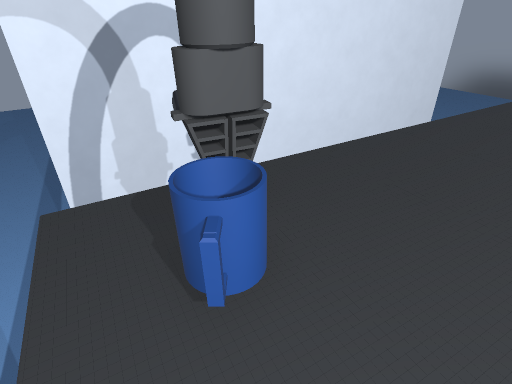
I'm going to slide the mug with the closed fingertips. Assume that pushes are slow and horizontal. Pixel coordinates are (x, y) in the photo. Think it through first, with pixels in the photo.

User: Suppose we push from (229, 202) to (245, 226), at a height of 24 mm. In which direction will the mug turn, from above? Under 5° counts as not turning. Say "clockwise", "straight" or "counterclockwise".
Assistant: Center of mass: (222, 233)
Looking along the push, its line passes 30 mm left of the center of mass.
Pushing on the left turns it clockwise.
Answer: clockwise
